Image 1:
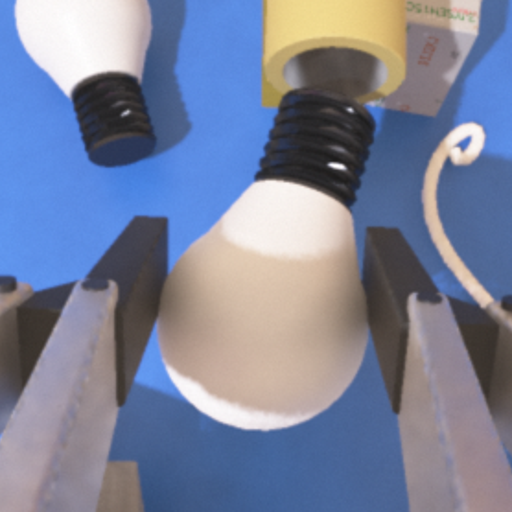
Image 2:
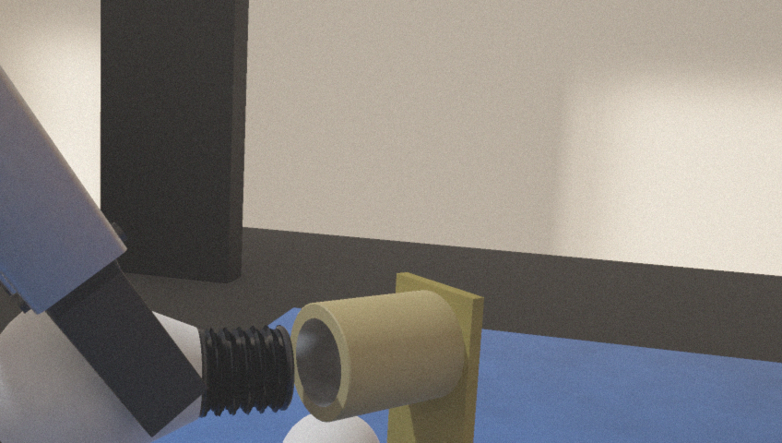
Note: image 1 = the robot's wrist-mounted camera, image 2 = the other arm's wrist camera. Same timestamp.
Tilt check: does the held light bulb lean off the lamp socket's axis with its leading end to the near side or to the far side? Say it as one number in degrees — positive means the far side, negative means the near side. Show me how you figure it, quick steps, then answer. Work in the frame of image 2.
If it were straight, the held light bulb would be seen about 63° from end-on
It's seen about 76° from end-on
Its rear end leans 76 - 63 = 13° to the far side, so its leading end points to the near side
Answer: -13
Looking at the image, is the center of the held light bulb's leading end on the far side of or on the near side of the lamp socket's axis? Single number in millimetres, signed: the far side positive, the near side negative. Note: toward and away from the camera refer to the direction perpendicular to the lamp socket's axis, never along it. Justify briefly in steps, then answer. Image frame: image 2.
Image 2: leading end at (284, 367), lamp socket at (317, 362)
Image 1: leading end at (329, 113), lamp socket at (335, 74)
Let g be the gap along the axis, d the offset away from image 2's camera, and s the offset downward in image 2
s ≈ -0.1 mm
In image 2 it looks 9.9 mm out along the axis: 0.87 g + 0.49 d = 9.9
In image 1 it looks -1.3 mm across the axis (right is positive): -0.96 d + 0.28 s = -1.3
Solving: g = 10.6 mm, d = 1.3 mm
Answer: 1.3
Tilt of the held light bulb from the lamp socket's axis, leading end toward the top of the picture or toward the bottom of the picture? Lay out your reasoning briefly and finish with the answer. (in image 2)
Leading end at (284, 367)
50 mm back along its center line: (106, 378)
If it were straight, that would be at (114, 396)
The difference has a component of 19.5 px toward the top of the picture
At about 3.79 px/mm, that's 19.5 / 3.79 = 5.1 mm
Its rear end leans asin(5.1 / 50) = 6° that way, so its leading end points toward the bottom of the picture
Answer: Down
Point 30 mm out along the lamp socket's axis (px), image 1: (333, 184)
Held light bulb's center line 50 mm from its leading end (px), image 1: (271, 298)
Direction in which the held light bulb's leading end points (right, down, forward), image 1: [0.27, -0.92, 0.28]
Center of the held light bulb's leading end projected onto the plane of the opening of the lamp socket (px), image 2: (315, 362)
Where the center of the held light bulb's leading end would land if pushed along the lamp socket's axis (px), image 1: (329, 75)
